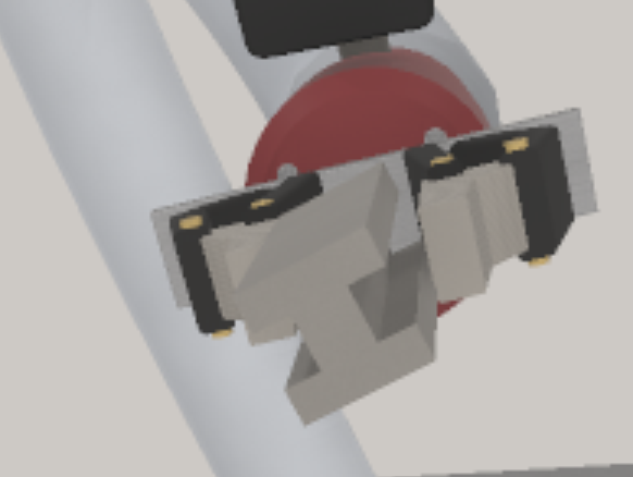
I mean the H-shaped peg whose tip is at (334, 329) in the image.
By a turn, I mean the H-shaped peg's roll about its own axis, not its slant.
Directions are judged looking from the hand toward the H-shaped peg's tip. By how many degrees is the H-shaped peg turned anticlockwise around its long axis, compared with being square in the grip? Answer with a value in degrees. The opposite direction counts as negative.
-14
